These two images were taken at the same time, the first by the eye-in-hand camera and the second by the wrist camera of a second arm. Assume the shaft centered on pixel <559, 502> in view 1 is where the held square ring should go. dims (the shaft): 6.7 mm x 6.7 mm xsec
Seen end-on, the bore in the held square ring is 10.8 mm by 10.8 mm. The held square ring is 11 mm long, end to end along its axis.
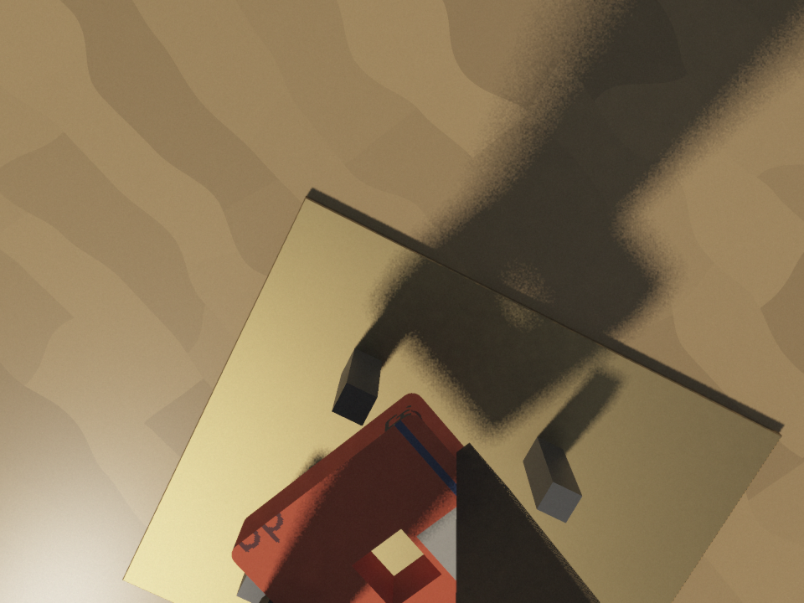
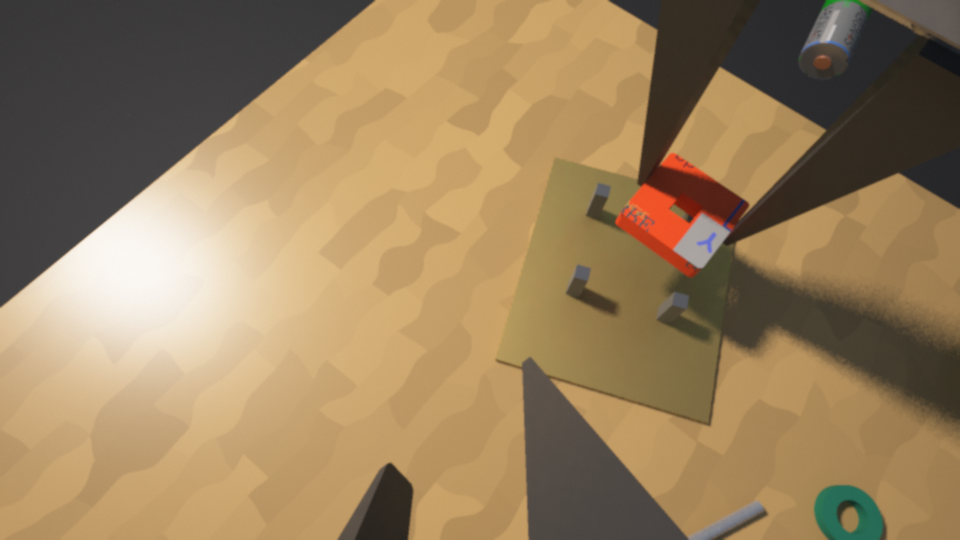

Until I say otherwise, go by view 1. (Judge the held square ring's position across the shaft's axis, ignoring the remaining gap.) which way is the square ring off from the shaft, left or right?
left

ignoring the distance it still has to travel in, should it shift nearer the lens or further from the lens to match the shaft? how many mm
further from the lens, 7.2 mm

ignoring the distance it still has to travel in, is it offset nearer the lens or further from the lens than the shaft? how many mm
nearer the lens, 7.2 mm

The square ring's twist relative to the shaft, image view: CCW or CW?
CW

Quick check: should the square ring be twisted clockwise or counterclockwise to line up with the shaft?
counterclockwise
